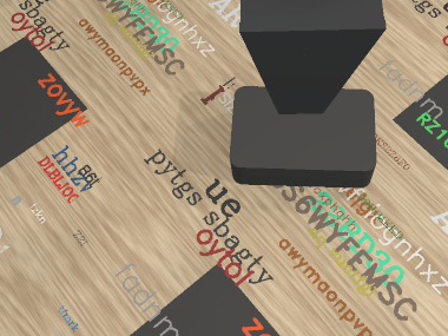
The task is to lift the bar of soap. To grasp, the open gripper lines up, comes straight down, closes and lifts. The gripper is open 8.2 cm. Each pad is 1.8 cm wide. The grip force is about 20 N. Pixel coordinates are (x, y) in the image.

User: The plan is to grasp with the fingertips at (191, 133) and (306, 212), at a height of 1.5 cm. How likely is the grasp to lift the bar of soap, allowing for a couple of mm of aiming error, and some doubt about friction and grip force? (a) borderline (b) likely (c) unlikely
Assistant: c
